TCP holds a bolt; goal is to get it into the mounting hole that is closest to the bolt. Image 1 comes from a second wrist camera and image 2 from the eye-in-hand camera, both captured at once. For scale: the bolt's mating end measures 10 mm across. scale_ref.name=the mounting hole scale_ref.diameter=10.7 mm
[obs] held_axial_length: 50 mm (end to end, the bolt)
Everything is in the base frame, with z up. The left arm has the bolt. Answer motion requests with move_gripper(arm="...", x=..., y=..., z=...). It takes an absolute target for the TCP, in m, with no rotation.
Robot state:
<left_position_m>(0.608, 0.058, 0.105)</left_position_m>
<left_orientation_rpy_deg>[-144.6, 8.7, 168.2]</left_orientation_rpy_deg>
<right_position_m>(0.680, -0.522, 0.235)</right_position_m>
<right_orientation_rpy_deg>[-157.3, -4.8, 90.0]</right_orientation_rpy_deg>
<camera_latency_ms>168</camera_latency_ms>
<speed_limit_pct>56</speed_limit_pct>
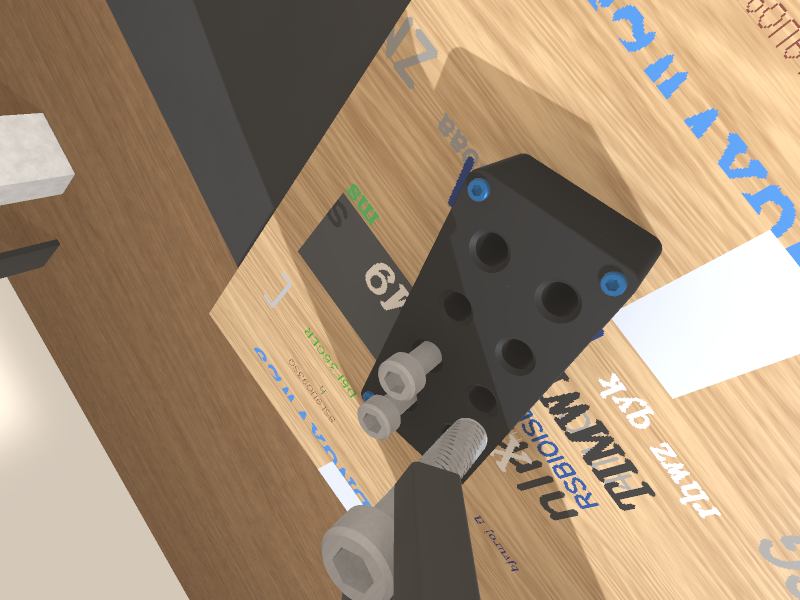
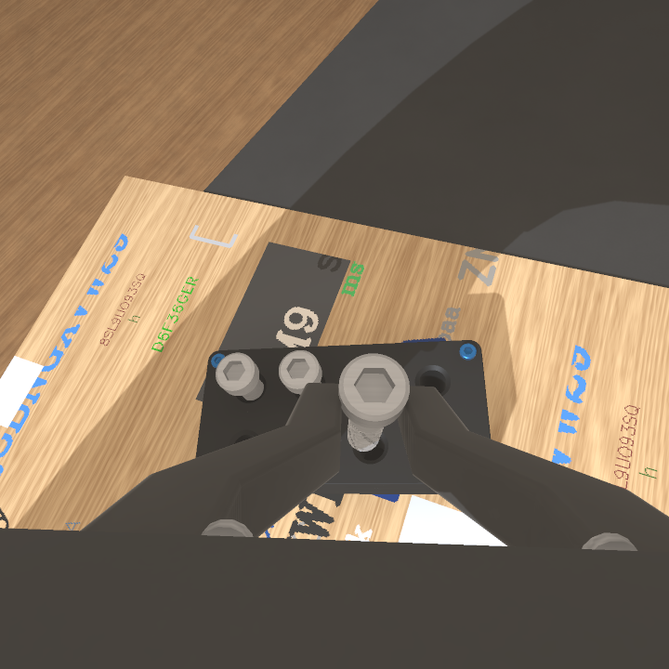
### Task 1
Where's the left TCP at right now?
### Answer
(0.608, 0.058, 0.105)
